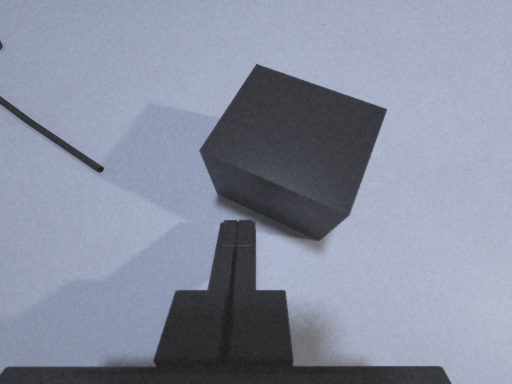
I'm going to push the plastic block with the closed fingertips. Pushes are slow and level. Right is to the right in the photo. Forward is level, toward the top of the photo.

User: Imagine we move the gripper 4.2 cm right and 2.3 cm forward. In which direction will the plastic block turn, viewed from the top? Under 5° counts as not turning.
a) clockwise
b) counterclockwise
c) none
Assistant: b

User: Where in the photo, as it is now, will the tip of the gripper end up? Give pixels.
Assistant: (313, 193)
